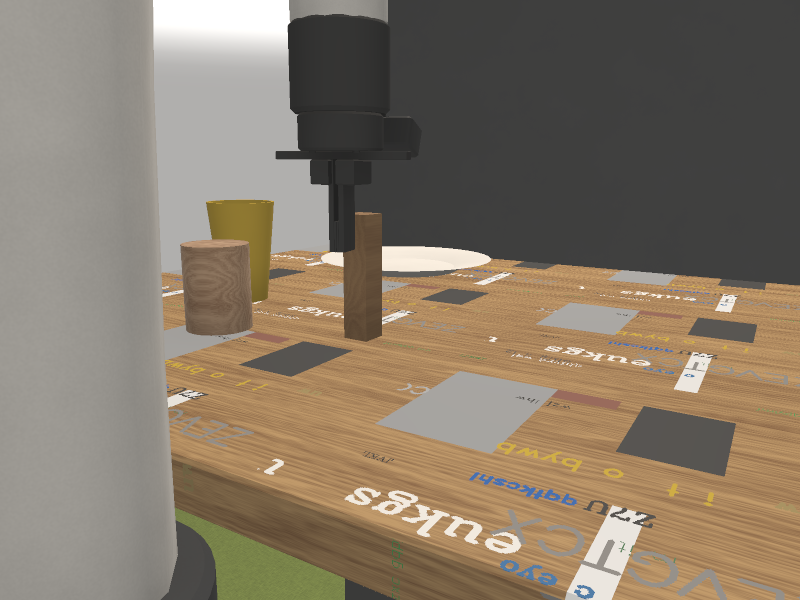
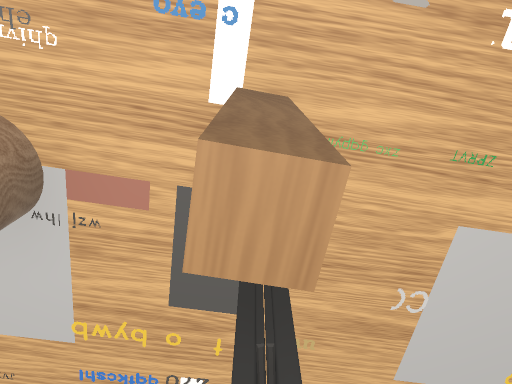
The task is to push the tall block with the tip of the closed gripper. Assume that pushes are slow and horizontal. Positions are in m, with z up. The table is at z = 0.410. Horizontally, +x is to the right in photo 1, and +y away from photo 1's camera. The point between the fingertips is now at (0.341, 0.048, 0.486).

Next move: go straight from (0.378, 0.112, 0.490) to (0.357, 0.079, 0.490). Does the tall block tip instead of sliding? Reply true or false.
true

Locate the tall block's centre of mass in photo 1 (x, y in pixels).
(362, 276)
